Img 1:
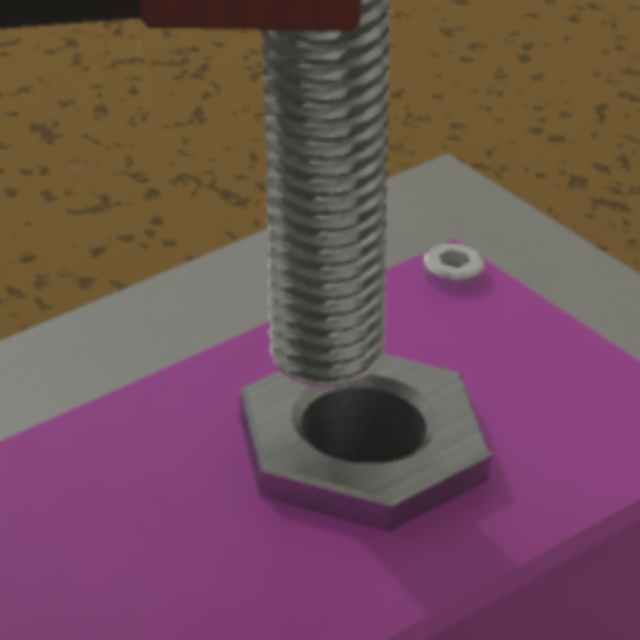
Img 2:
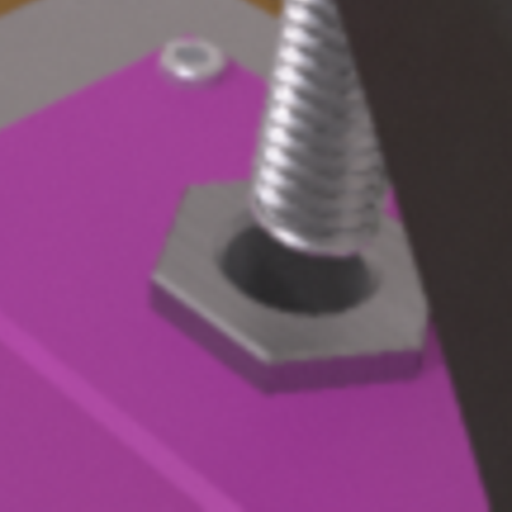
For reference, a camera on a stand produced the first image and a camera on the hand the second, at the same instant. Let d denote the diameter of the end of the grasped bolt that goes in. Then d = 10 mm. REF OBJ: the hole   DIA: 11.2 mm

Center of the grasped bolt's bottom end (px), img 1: (327, 352)
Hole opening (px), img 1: (364, 417)
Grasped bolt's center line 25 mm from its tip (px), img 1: (325, 110)
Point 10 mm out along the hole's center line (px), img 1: (372, 324)
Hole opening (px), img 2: (297, 258)
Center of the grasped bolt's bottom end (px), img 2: (313, 212)
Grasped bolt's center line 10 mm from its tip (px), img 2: (334, 102)
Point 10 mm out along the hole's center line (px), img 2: (304, 147)
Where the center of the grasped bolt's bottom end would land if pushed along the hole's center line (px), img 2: (307, 291)
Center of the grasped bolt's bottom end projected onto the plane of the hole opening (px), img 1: (322, 417)
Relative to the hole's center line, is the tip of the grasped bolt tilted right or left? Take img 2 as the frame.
Left
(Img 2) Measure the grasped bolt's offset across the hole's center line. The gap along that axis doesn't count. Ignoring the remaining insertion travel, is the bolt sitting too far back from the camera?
No.
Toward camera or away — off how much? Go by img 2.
3.6 mm toward the camera.
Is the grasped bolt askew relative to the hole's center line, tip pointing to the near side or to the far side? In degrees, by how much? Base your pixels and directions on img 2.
Far side, 2.6 degrees
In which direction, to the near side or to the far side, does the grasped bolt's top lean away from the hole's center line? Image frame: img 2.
Near side
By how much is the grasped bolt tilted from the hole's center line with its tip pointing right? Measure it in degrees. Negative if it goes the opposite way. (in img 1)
3.4
